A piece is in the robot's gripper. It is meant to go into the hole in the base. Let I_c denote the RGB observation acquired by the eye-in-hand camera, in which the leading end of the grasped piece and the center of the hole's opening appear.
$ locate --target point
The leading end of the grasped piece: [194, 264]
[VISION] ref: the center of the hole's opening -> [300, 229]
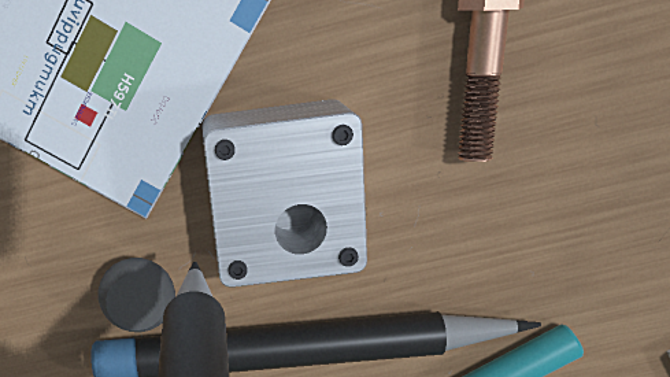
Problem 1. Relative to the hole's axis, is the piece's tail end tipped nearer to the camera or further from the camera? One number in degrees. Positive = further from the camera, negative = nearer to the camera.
3

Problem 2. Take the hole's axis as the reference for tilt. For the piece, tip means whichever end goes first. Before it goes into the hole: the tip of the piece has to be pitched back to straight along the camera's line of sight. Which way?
Away from the lens

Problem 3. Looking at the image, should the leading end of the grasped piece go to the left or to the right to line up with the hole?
right

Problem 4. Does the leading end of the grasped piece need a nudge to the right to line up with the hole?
yes

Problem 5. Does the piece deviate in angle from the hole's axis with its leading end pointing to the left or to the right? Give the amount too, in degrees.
right, 1°

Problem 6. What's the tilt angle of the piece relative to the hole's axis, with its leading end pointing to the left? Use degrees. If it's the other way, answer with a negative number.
-1

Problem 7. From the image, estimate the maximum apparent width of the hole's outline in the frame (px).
53 px

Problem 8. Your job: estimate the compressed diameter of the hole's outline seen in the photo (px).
49 px

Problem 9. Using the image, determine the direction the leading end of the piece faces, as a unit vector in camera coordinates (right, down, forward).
[0.01, -0.44, 0.90]

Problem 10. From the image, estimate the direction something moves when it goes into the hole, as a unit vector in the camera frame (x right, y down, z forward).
[0.00, -0.39, 0.92]

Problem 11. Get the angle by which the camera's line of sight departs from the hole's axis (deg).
19°

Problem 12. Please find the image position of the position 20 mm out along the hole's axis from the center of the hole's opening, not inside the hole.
[311, 252]

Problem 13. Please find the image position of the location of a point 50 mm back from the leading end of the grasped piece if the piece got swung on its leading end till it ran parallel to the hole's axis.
[196, 346]

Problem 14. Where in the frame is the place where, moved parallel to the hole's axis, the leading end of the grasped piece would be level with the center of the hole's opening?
[194, 245]
